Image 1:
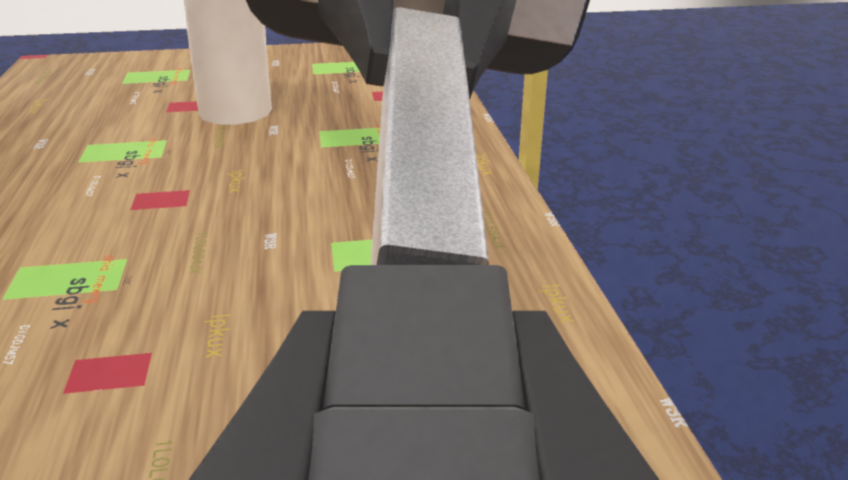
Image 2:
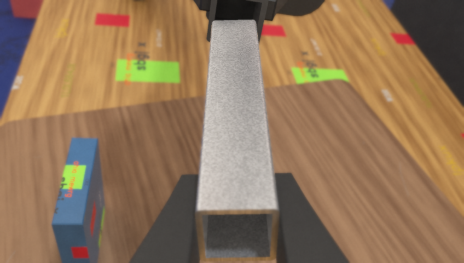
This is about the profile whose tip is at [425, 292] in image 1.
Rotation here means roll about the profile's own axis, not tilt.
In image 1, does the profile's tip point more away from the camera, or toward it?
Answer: toward
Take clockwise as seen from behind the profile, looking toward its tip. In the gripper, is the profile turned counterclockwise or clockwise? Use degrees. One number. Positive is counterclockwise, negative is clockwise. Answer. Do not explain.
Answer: 0
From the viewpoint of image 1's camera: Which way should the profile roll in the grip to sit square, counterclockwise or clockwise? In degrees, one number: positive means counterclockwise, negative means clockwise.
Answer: 0
